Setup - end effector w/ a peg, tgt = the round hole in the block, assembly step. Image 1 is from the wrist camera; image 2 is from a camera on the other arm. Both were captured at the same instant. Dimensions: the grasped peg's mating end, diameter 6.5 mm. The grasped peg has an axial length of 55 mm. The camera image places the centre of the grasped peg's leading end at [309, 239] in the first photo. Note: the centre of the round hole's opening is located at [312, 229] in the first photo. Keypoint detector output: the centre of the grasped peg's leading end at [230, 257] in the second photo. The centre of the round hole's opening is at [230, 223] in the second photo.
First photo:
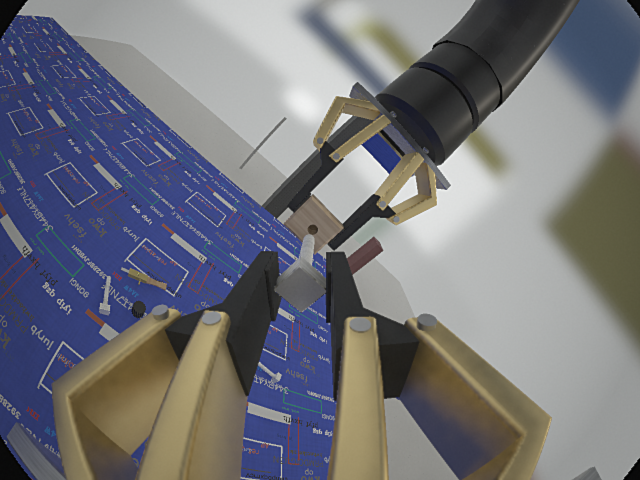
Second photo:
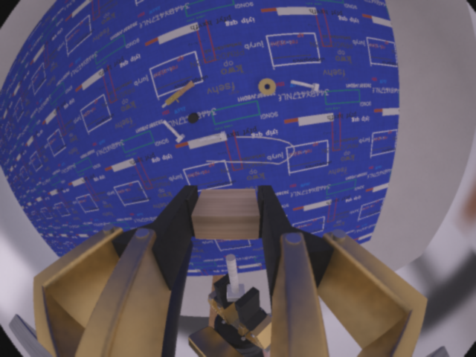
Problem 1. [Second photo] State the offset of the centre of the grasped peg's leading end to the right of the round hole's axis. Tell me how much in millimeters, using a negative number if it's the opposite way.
-1.3
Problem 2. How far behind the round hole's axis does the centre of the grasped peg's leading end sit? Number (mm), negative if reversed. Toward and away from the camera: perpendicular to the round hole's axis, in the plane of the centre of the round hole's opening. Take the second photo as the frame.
-0.2
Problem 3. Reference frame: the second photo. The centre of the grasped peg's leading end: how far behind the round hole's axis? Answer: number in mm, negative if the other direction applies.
-0.2
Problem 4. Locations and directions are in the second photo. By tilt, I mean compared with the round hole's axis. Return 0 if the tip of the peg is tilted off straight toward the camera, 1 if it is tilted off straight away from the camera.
0
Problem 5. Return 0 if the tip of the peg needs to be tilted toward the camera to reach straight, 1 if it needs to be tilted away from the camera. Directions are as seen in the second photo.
1
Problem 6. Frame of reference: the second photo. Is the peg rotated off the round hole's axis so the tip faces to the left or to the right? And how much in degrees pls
3 deg left
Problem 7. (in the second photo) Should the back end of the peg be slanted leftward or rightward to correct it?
It should be slanted leftward.
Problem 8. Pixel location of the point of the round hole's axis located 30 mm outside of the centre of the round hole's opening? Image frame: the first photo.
[310, 242]
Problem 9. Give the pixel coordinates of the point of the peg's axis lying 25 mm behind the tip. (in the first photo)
[305, 257]
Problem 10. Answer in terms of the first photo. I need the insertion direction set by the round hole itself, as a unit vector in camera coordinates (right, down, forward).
[-0.01, -0.27, 0.96]
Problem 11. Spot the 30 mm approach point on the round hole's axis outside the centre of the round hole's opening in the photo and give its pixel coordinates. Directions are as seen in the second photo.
[232, 258]
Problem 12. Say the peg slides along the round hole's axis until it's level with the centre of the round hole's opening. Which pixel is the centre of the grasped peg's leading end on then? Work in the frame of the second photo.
[228, 223]
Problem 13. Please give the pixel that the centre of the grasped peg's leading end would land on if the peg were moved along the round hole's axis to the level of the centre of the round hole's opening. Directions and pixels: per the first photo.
[311, 228]
